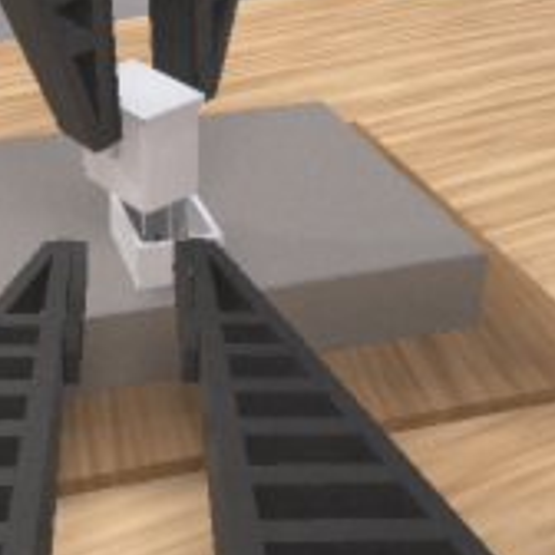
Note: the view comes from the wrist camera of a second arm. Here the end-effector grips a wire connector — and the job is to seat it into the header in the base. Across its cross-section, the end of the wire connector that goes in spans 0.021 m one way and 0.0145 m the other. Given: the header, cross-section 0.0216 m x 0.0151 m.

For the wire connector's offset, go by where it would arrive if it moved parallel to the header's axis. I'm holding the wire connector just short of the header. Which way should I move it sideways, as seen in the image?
Right.

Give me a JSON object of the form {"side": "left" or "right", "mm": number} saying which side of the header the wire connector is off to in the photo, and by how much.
{"side": "left", "mm": 5}

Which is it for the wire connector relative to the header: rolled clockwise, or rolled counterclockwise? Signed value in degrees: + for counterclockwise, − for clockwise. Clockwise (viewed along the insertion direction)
24

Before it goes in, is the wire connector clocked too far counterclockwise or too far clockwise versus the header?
counterclockwise

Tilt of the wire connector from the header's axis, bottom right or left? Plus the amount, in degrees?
0 deg

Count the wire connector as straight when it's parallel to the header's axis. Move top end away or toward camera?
away

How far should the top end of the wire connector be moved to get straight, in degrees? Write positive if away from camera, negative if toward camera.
+4°

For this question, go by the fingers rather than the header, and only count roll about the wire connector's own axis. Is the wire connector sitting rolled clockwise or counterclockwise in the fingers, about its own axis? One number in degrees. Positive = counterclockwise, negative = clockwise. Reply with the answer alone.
0
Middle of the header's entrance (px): (164, 213)
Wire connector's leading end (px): (141, 182)
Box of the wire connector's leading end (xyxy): [82, 152, 201, 216]
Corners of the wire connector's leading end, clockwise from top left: (82, 174), (137, 152), (201, 191), (145, 216)
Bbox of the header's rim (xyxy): [117, 186, 214, 244]
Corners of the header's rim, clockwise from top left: (117, 195), (183, 186), (214, 233), (142, 244)
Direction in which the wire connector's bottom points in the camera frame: [0.04, 0.86, 0.51]
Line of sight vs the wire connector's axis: 59 deg
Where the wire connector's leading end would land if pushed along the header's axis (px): (141, 216)
